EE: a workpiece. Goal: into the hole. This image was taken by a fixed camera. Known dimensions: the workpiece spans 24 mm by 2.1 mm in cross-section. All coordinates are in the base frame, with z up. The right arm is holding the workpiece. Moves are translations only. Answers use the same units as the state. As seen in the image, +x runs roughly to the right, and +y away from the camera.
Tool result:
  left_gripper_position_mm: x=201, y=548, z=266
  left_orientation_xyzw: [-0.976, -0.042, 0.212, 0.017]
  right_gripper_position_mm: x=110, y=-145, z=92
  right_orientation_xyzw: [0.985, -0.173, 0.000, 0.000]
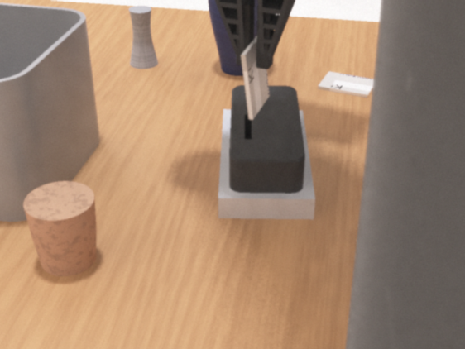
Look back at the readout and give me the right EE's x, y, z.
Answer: x=110, y=-145, z=92
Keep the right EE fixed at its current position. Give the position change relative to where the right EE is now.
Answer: x=0, y=0, z=0
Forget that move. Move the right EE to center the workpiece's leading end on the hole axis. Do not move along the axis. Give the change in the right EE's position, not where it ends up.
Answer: x=-5, y=4, z=0
